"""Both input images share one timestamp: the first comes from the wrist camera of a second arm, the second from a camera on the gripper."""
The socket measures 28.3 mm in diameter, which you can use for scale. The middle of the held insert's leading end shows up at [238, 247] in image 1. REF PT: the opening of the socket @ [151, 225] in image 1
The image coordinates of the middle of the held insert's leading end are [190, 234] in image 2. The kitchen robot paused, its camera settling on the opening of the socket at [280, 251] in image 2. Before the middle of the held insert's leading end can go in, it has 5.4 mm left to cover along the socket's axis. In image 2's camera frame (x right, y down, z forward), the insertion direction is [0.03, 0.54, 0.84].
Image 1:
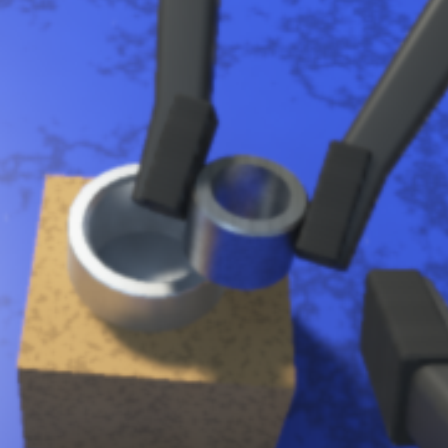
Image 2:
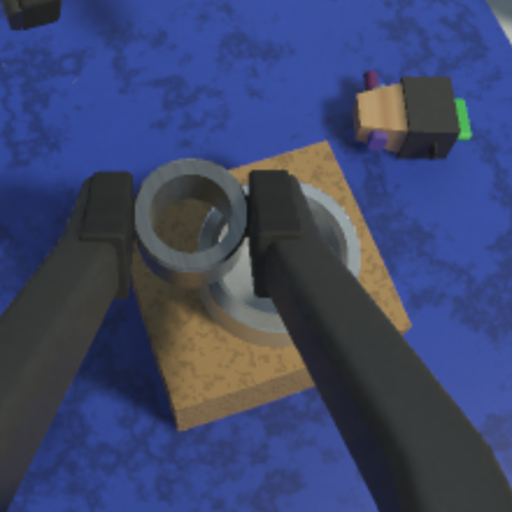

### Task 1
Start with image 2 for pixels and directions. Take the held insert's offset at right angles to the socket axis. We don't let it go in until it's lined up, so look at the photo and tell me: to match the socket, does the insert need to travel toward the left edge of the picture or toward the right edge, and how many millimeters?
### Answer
Toward the right edge, 20.0 mm

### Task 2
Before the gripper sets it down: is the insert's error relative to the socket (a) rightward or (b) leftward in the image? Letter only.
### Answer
b

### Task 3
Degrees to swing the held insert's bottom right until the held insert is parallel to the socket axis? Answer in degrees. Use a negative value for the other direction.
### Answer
1
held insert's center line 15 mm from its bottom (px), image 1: [250, 195]
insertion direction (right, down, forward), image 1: [-0.04, 0.66, 0.75]
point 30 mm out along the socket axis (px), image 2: [296, 194]
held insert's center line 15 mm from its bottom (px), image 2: [190, 214]
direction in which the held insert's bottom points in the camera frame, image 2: [0.03, 0.44, 0.90]
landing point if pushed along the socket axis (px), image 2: [191, 243]
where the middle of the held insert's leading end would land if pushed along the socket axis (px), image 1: [235, 262]
